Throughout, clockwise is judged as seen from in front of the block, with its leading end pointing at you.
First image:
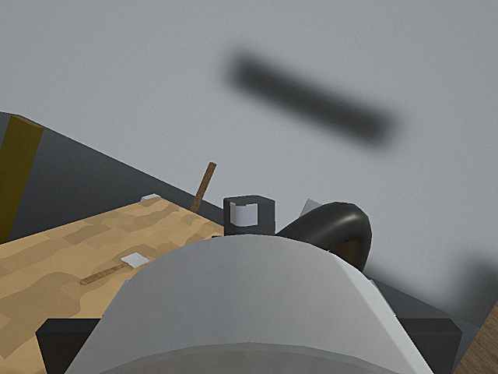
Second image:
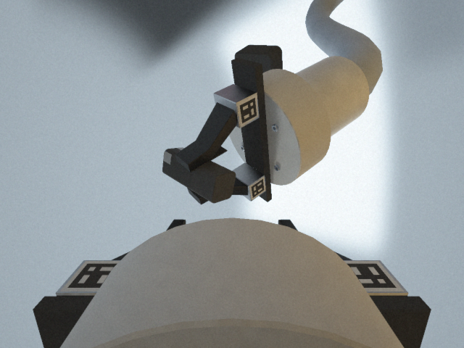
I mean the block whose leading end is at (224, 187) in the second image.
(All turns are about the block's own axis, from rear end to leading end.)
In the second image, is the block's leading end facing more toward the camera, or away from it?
Toward
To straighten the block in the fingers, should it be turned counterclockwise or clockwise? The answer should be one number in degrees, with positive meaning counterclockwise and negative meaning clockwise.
27.6
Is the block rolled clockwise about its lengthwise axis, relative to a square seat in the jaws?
Yes
